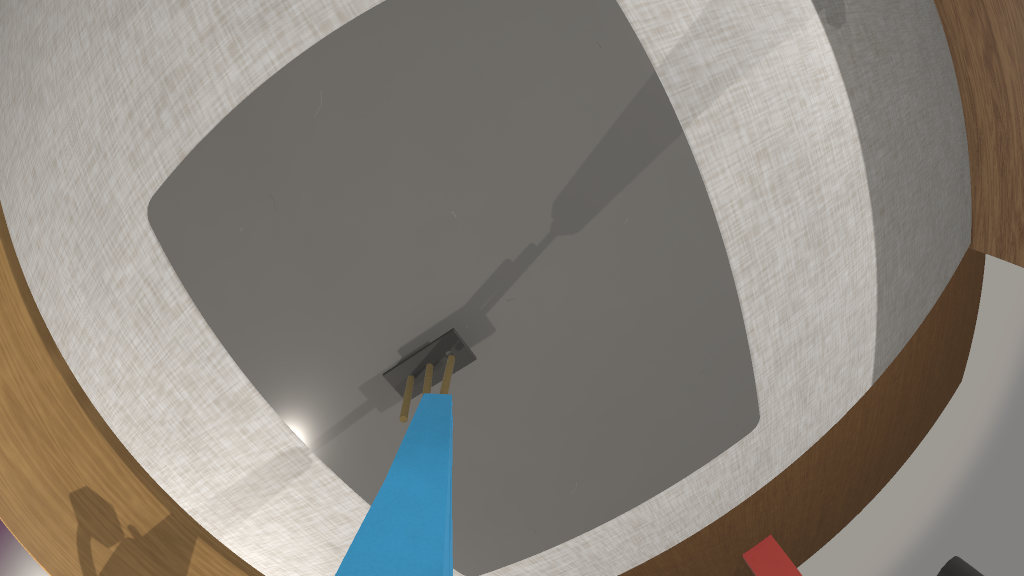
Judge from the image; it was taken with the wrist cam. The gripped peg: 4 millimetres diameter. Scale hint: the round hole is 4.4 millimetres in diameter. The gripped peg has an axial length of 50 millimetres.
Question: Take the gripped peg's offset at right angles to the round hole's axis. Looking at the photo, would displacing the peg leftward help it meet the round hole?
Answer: Yes

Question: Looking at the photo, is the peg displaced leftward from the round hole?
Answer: No

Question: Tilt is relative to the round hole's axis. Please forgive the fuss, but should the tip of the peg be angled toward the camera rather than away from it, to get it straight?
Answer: No

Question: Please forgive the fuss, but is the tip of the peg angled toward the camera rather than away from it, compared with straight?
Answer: Yes

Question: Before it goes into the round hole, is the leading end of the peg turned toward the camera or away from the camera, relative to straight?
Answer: toward

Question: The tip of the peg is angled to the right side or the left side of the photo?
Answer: It is angled to the right side.
